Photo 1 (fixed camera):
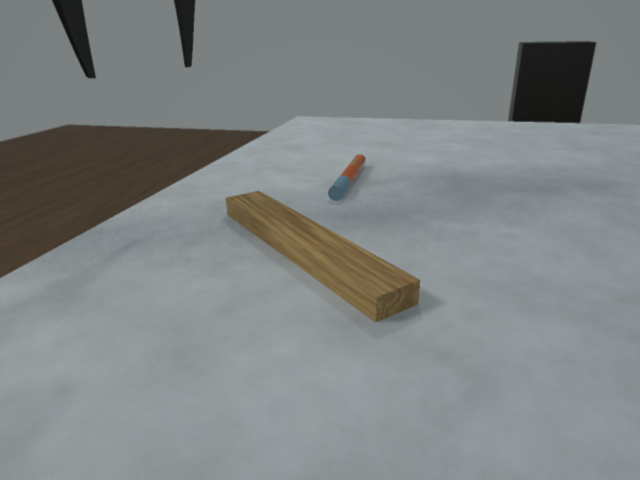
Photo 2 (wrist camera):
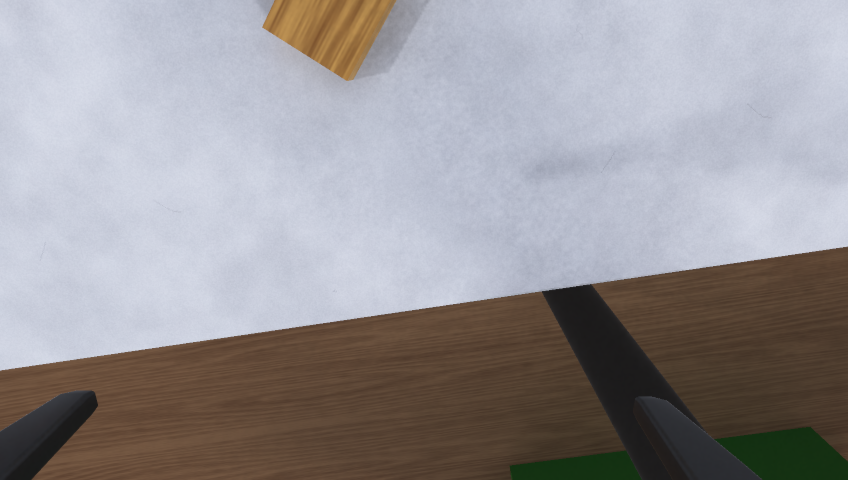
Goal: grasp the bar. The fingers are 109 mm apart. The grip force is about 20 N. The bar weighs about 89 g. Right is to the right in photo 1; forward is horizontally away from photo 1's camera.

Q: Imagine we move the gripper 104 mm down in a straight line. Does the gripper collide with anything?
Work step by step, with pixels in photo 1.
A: Path of the gripper's tip: (145, 72) to (164, 185)
Height above the table: 134 mm to 29 mm
Nothing is in the way.
Answer: No
